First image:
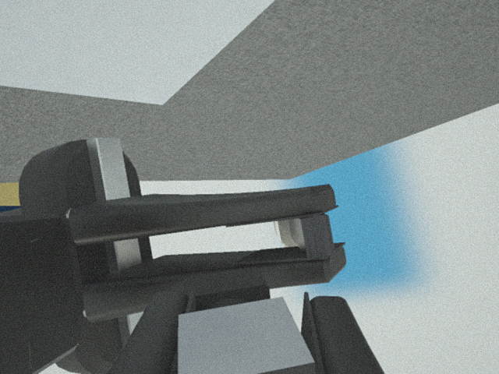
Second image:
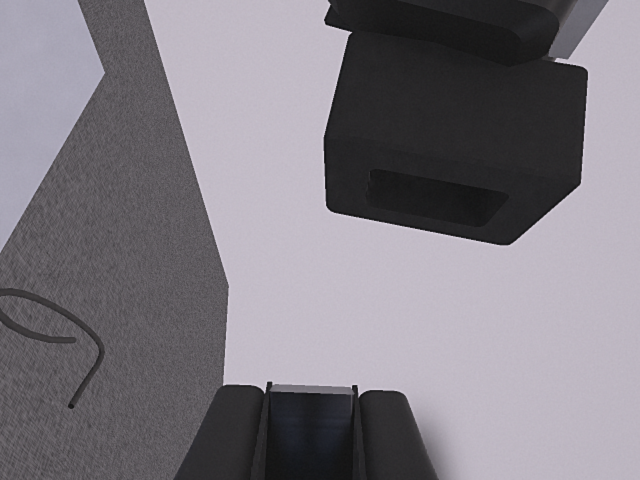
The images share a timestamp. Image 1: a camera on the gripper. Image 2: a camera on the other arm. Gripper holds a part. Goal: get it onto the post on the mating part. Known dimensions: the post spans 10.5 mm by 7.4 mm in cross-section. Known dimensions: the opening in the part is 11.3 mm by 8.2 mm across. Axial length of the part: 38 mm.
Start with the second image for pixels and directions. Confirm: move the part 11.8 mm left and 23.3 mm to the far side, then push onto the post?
No. Swing the part's rear end 9.6° left and 8.5° to the near side, pivoting on its leading end. Turn it 3.1° counterclockwise, as seen from its rear end. Then make that move, and push it straight on.
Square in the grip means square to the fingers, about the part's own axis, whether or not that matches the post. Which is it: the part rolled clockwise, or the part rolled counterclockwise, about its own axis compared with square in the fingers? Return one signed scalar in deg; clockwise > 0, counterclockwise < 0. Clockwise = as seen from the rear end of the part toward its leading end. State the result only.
-7.7
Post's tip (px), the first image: (318, 236)
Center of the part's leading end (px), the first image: (226, 314)
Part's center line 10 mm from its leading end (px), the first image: (232, 340)
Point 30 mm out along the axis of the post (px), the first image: (347, 257)
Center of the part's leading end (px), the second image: (430, 200)
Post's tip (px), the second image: (312, 389)
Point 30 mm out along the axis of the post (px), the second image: (320, 165)
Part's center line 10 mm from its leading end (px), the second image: (446, 102)
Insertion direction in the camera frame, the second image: [-0.04, 0.98, -0.17]
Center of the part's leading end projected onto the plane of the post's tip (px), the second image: (430, 432)
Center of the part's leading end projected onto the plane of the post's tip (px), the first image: (231, 290)
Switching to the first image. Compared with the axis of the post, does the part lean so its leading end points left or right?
Left
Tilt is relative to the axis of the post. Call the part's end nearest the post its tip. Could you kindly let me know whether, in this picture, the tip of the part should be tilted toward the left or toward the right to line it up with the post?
The tip should be tilted toward the right.
